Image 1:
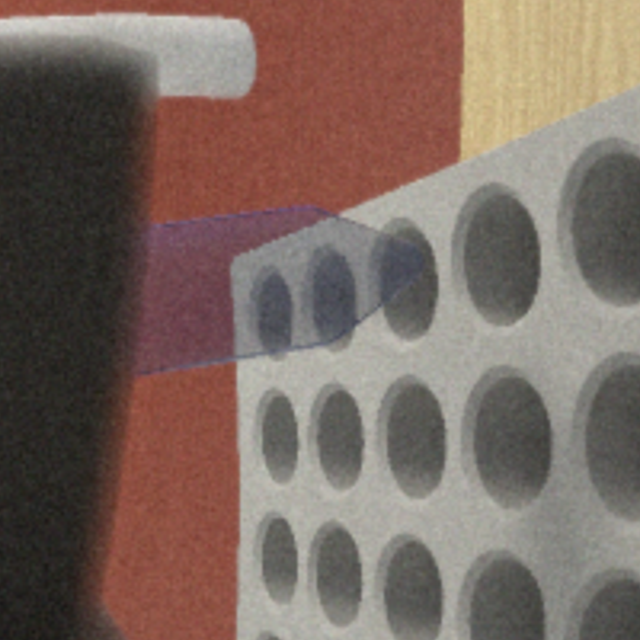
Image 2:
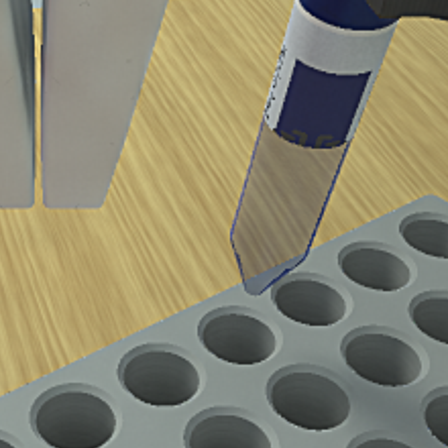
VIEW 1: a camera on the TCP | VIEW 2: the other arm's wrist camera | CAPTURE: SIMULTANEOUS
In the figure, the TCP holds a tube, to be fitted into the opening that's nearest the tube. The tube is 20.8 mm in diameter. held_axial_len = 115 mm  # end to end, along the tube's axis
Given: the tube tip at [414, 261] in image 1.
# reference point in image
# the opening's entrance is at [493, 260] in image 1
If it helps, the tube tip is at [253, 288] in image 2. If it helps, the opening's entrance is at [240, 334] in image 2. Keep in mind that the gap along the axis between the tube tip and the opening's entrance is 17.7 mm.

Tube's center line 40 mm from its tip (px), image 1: [190, 293]
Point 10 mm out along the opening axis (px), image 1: [448, 258]
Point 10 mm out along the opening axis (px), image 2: [245, 309]
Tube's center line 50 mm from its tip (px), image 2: [301, 145]
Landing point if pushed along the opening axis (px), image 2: [243, 334]
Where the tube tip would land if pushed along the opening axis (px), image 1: [496, 263]
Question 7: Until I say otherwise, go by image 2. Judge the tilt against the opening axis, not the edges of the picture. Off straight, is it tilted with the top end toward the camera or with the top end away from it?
Top toward
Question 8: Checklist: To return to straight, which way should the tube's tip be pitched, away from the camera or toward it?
The tip should be pitched 6.4° toward the camera.
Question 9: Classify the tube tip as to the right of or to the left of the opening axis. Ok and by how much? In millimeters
Right, 1 mm
